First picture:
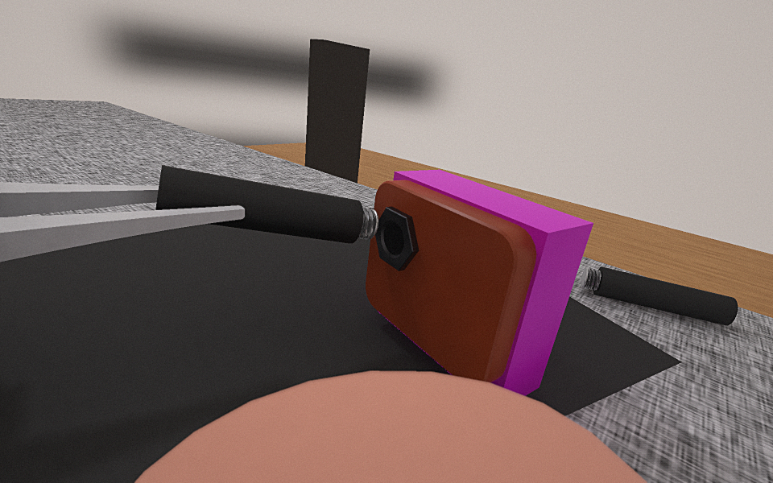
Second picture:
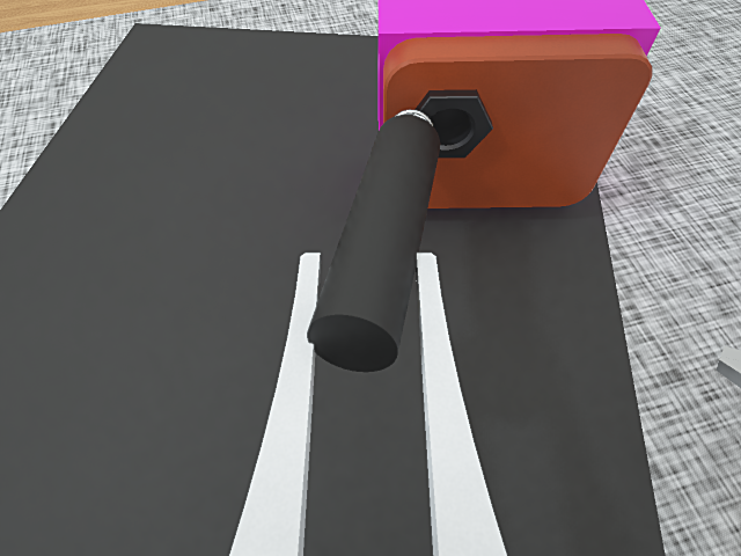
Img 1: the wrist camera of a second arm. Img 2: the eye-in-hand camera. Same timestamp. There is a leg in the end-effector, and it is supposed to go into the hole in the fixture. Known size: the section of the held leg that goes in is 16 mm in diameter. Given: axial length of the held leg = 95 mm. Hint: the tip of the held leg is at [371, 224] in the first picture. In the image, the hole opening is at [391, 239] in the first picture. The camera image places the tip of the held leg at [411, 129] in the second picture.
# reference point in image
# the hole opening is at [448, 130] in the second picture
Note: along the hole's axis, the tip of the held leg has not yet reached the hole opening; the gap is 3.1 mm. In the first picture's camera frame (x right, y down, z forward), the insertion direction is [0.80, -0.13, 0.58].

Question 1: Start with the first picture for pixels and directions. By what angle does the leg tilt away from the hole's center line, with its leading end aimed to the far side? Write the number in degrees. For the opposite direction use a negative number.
-6
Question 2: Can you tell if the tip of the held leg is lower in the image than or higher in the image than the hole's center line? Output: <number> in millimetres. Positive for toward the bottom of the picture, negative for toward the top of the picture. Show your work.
Leading end at [371, 224], hole at [391, 239]
Gap along the axis ≈ 3.1 mm
Pushed straight in, it lands at [376, 223]
Its miss has a component of 17.3 px toward the top of the picture
Scale that way ≈ 1.99 px/mm
Offset = 17.3 / 1.99 = 8.7 mm
=> -8.7
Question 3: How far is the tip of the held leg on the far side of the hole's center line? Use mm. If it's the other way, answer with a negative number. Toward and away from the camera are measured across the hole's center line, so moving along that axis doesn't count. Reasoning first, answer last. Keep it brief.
The first picture: leading end at [371, 224], hole at [391, 239]
The second picture: leading end at [411, 129], hole at [448, 130]
Let g be the gap along the axis, d the offset away from the first picture's camera, and s the offset downward in the first picture
s ≈ -8.7 mm
In the first picture it looks 9.0 mm out along the axis: 0.8 g + 0.6 d + 0.02 s = 9.0
In the second picture it looks -12.7 mm across the axis (right is positive): -0.98 d + 0.22 s = -12.7
Solving: g = 3.2 mm, d = 11.0 mm
=> 11.0
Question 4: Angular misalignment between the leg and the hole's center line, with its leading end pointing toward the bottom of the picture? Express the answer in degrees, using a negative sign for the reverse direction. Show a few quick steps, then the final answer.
Leading end at [371, 224]
50 mm back along its center line: [273, 209]
If it were straight, that would be at [277, 237]
The difference has a component of 29.3 px toward the top of the picture
At about 2.27 px/mm, that's 29.3 / 2.27 = 12.9 mm
Its back end leans asin(12.9 / 50) = 15° that way, so its leading end points toward the bottom of the picture
=> 15
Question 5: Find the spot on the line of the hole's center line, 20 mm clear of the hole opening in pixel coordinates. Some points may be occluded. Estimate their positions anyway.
[357, 244]
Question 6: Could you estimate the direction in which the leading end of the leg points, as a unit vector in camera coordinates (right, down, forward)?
[0.86, 0.12, 0.49]
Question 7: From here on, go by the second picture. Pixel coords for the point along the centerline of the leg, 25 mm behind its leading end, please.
[401, 168]
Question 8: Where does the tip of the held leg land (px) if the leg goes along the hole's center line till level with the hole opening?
[411, 123]
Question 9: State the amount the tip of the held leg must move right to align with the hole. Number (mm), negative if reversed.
13.0
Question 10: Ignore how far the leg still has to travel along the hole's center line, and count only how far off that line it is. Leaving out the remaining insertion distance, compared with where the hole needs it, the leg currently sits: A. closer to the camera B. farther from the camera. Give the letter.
A
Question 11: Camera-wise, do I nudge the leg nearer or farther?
farther
